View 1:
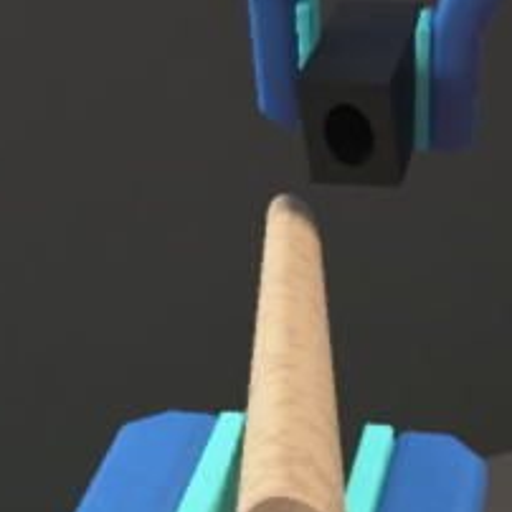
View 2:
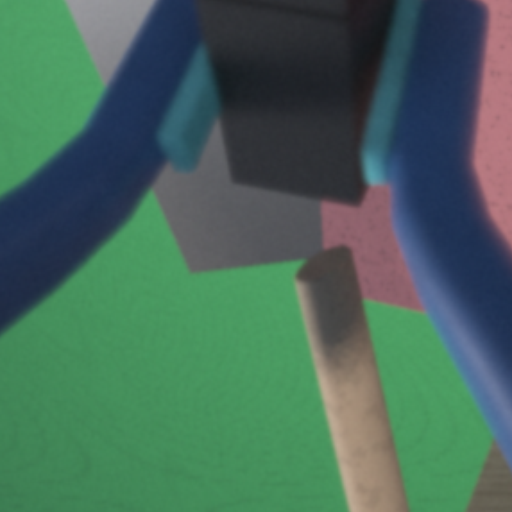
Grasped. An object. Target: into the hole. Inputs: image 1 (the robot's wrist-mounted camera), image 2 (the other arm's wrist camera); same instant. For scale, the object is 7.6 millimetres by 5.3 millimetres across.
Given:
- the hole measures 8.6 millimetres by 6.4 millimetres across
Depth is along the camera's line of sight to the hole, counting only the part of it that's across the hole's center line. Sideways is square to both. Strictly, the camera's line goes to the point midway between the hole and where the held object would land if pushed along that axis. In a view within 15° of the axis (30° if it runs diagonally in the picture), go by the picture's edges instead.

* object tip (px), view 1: [293, 227]
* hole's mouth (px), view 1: [349, 135]
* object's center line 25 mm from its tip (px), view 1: [293, 281]
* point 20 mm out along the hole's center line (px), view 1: [311, 220]
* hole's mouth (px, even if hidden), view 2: [326, 139]
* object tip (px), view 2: [323, 262]
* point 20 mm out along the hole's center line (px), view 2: [339, 271]
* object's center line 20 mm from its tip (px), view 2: [359, 417]
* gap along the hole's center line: 20.3 mm
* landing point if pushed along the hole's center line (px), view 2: [308, 129]
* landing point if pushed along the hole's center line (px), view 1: [333, 141]
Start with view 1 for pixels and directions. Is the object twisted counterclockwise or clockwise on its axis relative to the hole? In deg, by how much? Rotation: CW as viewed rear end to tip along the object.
14° counterclockwise
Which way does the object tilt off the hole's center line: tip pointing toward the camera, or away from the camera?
away
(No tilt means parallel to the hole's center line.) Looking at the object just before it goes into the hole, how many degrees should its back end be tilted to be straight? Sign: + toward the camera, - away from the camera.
-26°
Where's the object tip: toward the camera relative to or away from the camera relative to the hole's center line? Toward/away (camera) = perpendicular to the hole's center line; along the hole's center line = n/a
away
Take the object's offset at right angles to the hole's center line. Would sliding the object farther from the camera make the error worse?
Yes
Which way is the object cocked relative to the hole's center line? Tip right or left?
left
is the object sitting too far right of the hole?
no
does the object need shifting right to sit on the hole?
yes
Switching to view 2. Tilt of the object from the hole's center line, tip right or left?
left
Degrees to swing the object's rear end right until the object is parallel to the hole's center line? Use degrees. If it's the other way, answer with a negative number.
-6
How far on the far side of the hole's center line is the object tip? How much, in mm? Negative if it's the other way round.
1.7
